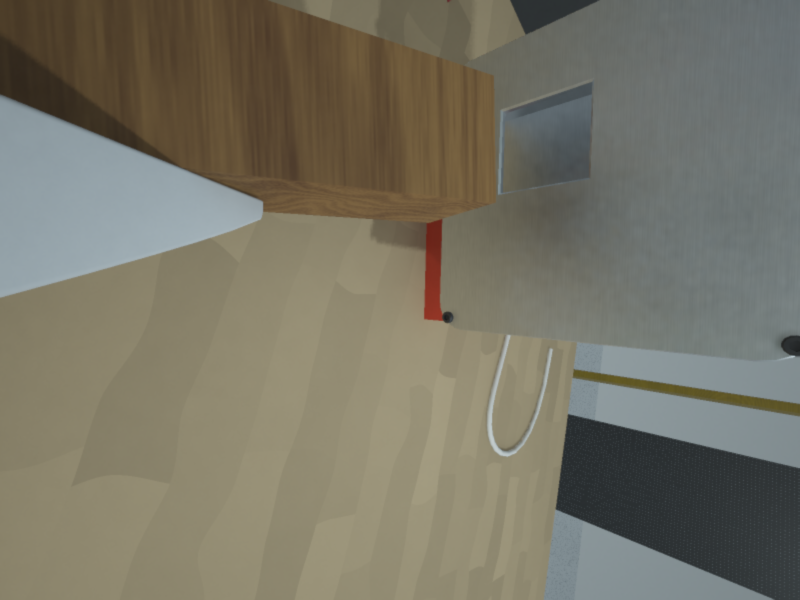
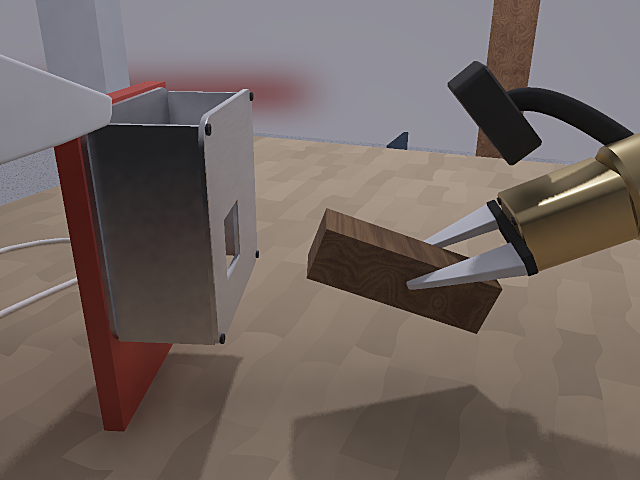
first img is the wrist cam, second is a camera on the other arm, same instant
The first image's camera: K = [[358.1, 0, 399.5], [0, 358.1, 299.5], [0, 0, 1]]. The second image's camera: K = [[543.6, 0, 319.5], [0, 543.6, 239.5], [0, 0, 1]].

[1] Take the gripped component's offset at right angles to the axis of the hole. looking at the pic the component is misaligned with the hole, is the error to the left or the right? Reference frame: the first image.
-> to the left
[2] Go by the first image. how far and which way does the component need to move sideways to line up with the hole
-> 9 mm right
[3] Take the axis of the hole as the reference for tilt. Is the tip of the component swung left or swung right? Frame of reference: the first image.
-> It's swung right.
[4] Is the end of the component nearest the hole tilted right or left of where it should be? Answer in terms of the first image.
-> right
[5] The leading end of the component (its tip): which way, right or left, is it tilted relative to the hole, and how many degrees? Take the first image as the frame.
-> Right, 19.7°
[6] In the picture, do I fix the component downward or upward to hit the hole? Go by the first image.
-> Fix it upward in the picture.
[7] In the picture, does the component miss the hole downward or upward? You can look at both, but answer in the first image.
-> It misses downward in the picture.
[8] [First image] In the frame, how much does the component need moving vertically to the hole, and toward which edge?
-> 19 mm, toward the top edge
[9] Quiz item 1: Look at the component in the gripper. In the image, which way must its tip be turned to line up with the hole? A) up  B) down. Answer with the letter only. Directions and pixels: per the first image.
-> B
